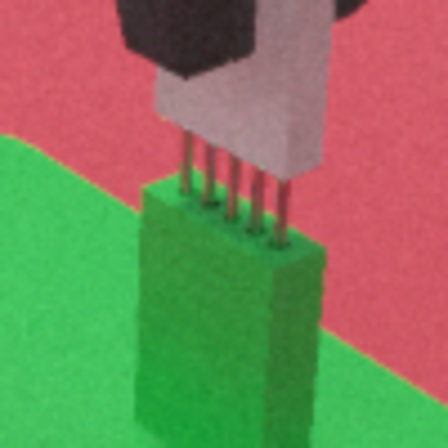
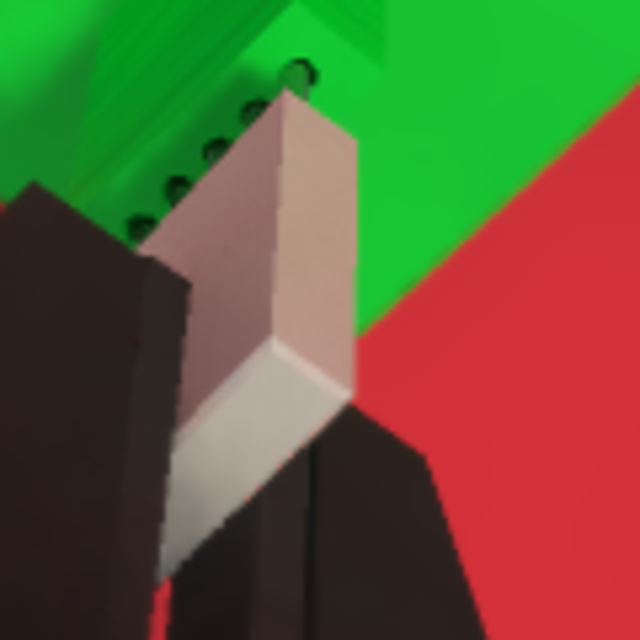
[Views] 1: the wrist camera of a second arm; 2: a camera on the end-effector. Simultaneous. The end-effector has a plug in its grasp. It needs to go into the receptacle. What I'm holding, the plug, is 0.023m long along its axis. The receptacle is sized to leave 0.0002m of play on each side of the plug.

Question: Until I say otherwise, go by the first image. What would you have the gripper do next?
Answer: Twist the plug 3° clockwise, as seen from its back end. Then slide it straight in.
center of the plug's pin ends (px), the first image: (232, 214)
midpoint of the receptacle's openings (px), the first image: (232, 216)
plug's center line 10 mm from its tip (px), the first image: (239, 81)
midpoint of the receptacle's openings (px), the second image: (219, 155)
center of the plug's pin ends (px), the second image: (220, 155)
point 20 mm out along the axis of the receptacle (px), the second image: (188, 444)
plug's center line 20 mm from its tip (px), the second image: (190, 445)
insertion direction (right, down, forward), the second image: [0.10, -0.39, 0.91]
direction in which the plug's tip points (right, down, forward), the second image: [0.10, -0.39, 0.91]
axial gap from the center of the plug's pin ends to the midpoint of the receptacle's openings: 0.2 mm
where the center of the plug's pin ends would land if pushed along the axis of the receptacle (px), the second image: (220, 154)
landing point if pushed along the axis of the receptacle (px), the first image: (232, 216)
